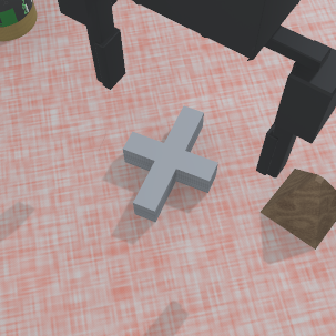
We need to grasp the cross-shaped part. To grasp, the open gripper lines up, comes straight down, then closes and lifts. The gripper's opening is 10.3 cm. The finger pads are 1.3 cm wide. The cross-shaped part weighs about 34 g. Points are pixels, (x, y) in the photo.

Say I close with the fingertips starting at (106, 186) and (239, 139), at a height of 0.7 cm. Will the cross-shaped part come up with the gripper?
Yes.
